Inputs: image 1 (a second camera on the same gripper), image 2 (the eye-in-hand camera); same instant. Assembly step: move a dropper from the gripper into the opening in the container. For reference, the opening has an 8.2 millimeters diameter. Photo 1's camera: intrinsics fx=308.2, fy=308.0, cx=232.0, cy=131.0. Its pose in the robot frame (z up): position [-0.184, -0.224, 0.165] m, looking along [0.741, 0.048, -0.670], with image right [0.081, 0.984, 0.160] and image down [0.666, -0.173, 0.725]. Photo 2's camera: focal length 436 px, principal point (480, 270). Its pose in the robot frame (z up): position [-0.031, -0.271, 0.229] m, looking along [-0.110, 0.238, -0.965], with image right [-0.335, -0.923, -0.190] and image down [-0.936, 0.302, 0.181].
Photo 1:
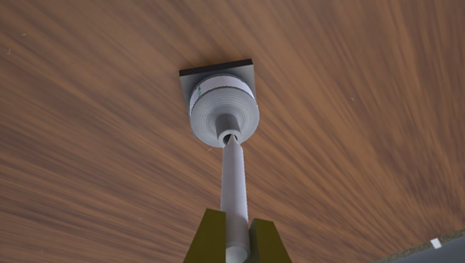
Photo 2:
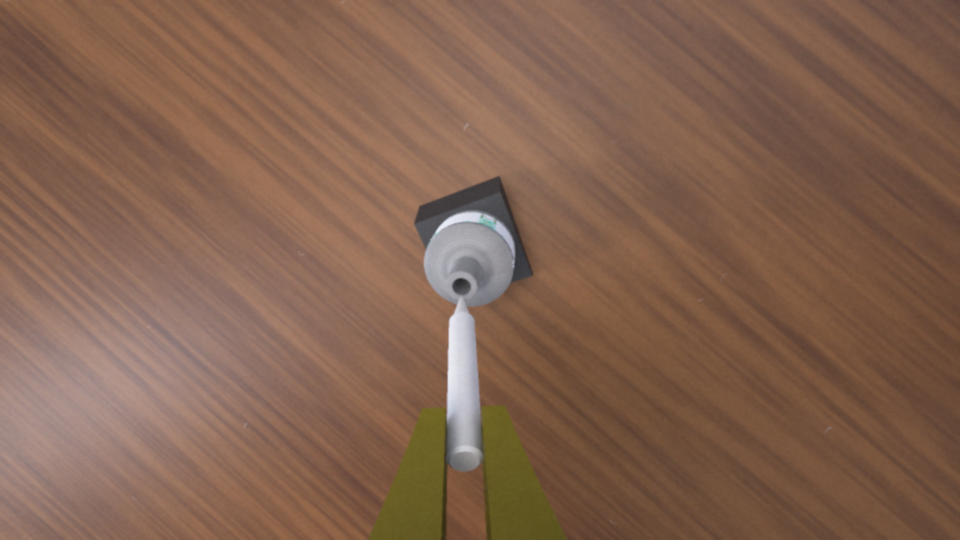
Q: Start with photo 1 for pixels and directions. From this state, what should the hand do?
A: Tilt the dropper's back end 6 deg right and 8 deg to the far side, pivoting on its tip. Shift the dropper 1.9 mm left and 4.2 mm to the far side. Then push it straight in.
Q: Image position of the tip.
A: (232, 135)
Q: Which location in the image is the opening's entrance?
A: (230, 139)
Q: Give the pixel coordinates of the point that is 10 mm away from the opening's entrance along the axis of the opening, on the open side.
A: (232, 150)
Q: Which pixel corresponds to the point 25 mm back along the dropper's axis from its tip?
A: (233, 159)
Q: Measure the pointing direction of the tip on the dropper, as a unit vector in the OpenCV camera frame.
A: [-0.01, -0.45, 0.89]
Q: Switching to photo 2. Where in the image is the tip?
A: (461, 298)
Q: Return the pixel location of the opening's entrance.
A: (461, 286)
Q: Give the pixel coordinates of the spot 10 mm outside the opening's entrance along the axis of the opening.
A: (458, 297)
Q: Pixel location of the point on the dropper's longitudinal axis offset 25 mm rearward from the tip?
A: (462, 334)
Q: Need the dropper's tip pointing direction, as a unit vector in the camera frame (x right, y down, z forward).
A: [-0.05, -0.47, 0.88]
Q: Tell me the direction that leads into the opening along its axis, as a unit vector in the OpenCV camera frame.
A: [0.10, -0.40, 0.91]
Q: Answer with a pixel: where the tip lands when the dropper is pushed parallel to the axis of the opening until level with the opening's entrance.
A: (462, 296)
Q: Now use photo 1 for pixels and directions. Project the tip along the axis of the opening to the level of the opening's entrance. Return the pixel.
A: (232, 133)
